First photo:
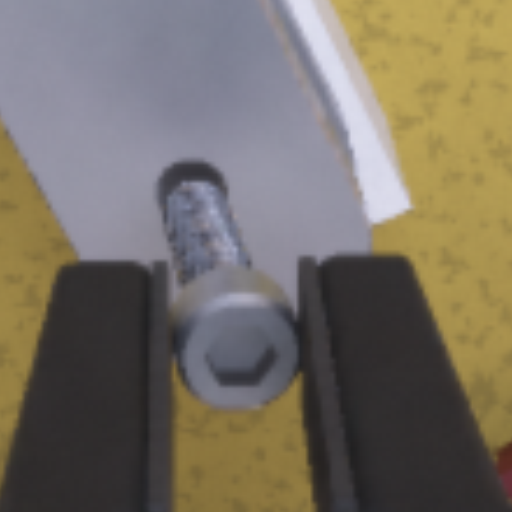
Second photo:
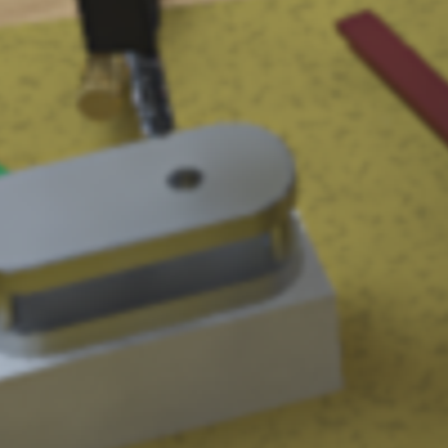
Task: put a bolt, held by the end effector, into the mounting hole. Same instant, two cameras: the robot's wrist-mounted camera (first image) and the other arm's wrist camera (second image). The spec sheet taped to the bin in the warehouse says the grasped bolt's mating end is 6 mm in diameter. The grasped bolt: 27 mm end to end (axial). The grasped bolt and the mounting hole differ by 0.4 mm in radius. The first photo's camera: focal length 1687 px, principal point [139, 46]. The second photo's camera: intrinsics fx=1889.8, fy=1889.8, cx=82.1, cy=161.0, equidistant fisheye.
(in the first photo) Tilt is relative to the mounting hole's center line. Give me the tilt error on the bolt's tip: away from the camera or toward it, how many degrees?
Away from the camera, 5°
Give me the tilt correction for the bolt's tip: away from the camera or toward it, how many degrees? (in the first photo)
Toward the camera, 5°
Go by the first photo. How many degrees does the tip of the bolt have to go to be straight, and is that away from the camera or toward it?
5°, toward the camera
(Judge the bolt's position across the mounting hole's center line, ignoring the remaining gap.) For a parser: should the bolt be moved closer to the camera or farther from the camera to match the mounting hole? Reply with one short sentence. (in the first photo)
It should be moved farther from the camera.
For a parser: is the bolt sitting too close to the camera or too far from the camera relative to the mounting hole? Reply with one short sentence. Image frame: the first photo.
It is too close to the camera.
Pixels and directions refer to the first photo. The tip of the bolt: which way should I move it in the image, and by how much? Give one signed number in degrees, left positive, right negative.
-6°
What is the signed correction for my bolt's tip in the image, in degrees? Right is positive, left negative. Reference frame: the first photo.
6°
